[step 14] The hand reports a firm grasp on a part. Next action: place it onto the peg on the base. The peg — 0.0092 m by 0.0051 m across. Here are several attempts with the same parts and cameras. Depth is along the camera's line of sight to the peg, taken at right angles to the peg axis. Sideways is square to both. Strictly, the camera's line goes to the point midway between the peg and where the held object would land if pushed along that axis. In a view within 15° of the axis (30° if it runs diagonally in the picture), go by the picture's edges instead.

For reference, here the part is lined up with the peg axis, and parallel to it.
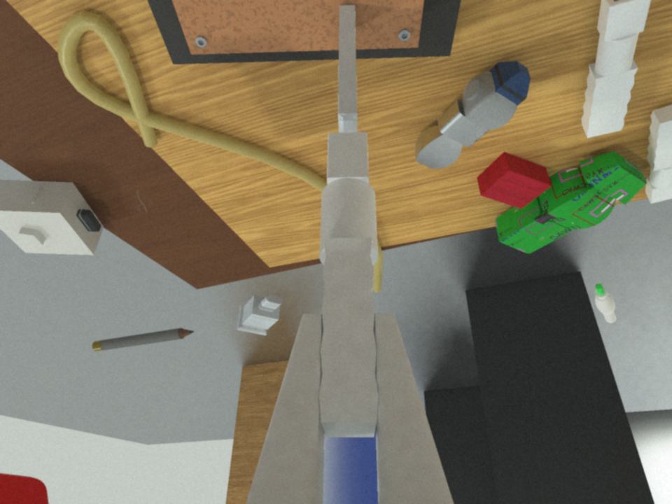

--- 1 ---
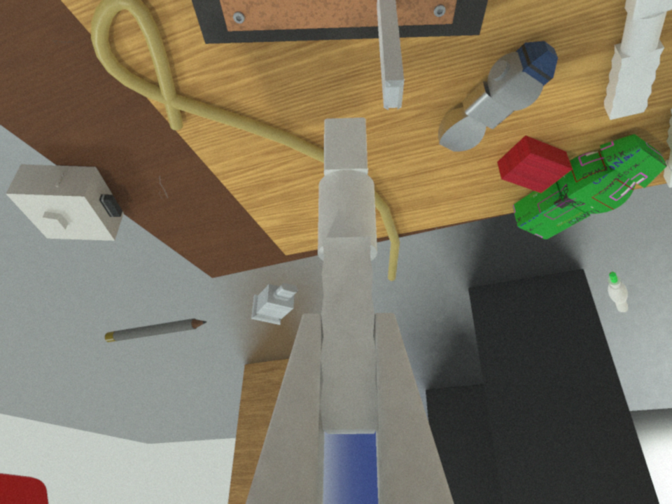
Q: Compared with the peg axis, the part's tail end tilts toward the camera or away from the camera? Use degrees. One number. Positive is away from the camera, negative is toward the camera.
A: +7
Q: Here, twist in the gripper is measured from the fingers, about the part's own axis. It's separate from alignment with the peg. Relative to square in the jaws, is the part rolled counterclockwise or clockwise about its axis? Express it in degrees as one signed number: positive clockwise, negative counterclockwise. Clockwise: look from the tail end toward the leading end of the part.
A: 0
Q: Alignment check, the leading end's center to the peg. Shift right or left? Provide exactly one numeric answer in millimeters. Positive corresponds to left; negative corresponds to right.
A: -13.1
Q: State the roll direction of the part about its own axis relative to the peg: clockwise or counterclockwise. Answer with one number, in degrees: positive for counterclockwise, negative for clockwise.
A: 0
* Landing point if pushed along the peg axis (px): x=345, y=89

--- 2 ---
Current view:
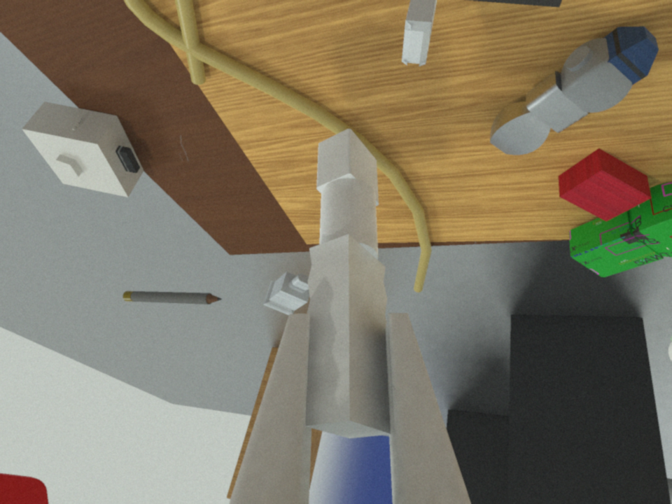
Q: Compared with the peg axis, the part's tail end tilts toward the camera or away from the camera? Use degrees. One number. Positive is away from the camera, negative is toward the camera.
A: -2
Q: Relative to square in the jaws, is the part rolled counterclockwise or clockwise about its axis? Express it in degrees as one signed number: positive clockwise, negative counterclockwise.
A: -31
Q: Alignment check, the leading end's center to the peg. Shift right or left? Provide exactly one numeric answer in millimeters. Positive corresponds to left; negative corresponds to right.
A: -9.1
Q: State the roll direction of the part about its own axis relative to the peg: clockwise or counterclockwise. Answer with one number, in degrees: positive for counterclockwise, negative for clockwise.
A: +31
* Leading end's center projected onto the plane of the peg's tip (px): x=349, y=145

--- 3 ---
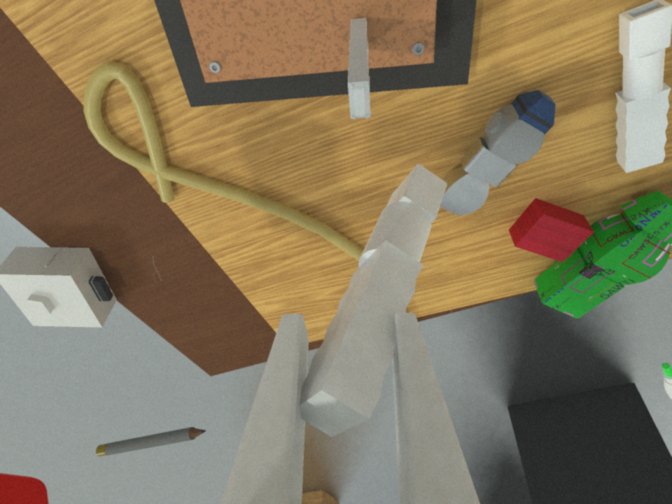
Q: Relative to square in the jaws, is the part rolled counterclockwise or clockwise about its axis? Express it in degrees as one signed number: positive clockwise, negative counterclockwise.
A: +29
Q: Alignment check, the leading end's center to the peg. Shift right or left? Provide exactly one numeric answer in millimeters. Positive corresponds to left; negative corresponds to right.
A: +13.0
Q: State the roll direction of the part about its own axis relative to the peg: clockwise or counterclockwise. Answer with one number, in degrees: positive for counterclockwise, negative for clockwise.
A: -33
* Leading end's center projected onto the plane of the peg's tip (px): x=417, y=184

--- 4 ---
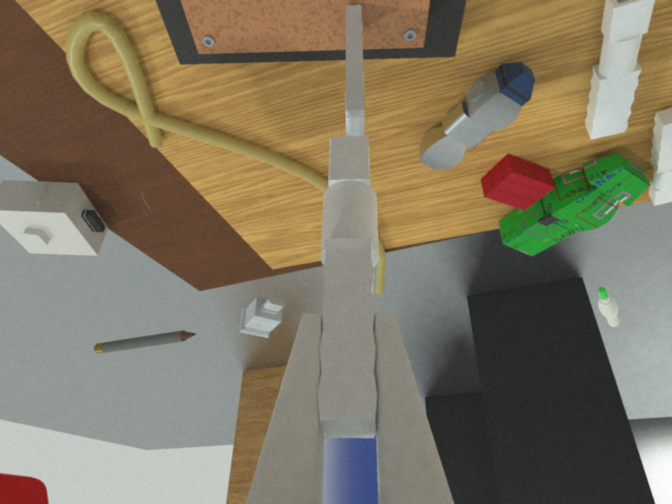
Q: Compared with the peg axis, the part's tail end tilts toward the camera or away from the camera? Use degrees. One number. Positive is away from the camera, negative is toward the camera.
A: -1
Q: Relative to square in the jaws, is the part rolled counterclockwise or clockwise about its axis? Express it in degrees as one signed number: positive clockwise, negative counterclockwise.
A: -1
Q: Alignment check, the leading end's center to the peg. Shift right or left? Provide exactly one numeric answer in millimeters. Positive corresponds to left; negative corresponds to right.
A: -1.4
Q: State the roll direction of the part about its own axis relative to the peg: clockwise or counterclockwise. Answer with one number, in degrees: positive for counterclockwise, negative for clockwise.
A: +1
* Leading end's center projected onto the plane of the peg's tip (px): x=350, y=130

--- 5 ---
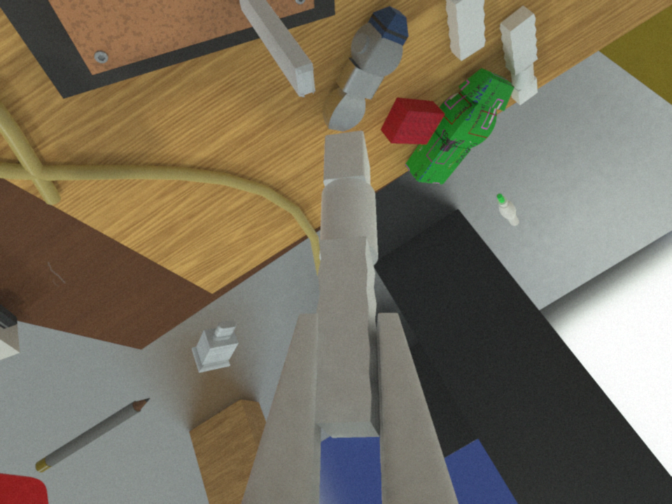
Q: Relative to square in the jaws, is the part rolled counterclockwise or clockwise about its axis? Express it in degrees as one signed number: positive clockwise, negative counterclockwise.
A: -8
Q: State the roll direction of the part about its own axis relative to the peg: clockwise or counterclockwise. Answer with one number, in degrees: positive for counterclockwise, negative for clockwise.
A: +8
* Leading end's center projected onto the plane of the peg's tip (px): x=310, y=97

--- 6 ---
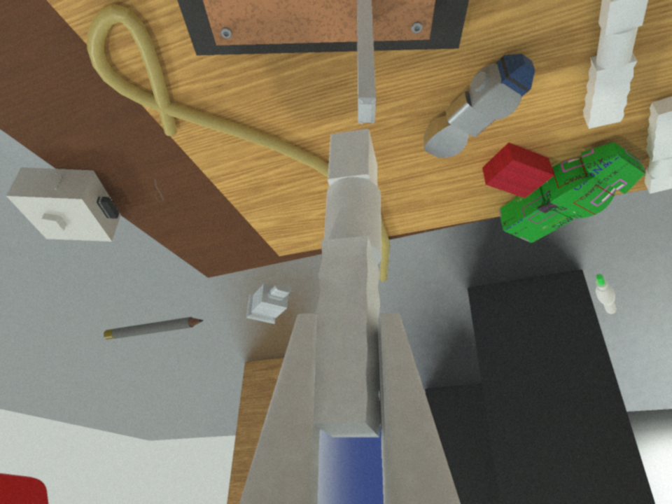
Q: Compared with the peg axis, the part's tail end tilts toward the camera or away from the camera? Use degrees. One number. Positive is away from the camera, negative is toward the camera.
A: +1
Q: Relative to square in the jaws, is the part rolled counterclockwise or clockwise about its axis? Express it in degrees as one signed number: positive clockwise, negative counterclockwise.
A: -11
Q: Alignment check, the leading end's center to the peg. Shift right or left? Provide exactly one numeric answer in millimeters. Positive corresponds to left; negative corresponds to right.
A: -3.5
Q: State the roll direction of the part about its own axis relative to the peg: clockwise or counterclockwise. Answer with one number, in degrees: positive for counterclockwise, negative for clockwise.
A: +11
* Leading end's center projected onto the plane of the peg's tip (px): x=354, y=97

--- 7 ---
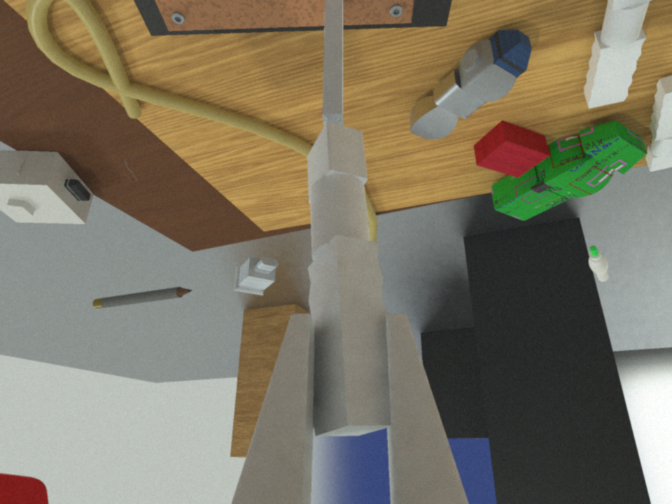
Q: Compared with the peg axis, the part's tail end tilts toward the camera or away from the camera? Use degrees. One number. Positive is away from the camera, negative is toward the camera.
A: -4
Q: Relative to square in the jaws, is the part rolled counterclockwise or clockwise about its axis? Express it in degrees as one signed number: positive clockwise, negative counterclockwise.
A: +26
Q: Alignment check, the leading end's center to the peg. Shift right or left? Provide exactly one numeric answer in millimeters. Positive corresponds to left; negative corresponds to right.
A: +0.2
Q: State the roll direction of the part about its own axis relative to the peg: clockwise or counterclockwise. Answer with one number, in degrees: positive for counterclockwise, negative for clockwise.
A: -27
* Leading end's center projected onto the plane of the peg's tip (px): x=334, y=129
